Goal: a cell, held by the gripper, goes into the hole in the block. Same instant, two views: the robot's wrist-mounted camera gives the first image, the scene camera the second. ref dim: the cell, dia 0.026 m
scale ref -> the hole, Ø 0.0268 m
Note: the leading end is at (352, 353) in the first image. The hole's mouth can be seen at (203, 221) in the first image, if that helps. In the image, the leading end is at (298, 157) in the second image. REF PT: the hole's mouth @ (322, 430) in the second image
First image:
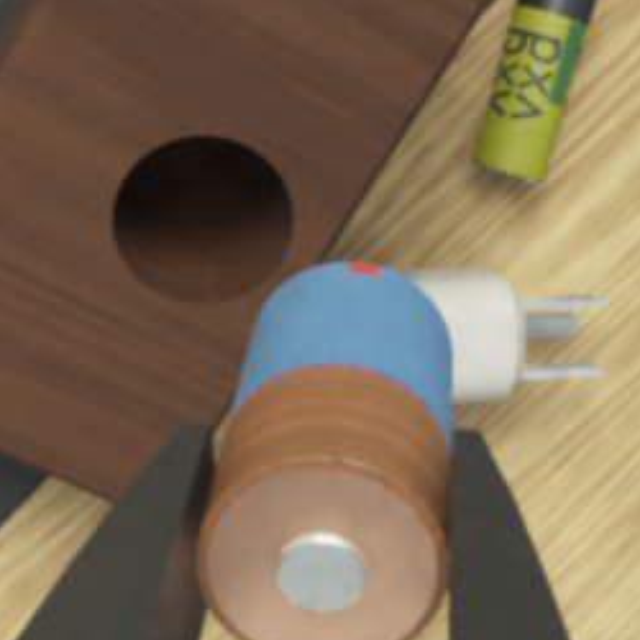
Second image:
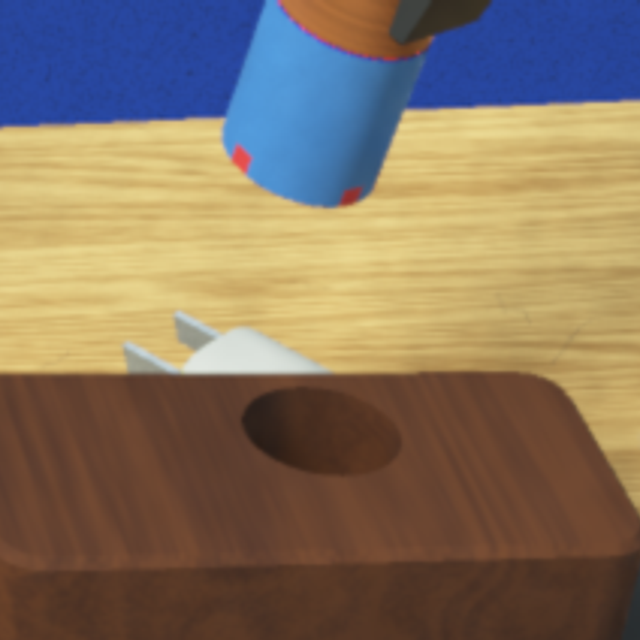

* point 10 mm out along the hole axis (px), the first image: (207, 246)
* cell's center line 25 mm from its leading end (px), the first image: (339, 448)
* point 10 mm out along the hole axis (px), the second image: (331, 379)
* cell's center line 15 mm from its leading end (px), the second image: (326, 81)
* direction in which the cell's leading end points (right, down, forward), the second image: [-0.37, 0.66, 0.66]
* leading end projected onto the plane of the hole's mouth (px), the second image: (262, 379)
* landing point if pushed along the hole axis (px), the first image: (315, 235)
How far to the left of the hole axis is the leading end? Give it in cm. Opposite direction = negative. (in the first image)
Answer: -1.56
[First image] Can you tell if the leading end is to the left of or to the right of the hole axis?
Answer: right
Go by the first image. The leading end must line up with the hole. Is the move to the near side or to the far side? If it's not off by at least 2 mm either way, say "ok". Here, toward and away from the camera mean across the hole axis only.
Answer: near side
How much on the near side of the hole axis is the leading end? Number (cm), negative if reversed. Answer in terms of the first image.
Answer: -0.60
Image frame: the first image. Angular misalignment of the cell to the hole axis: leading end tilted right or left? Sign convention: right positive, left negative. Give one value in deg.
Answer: 11
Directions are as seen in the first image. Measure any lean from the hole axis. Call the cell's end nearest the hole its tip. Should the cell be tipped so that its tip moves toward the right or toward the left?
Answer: Its tip should move toward the left.
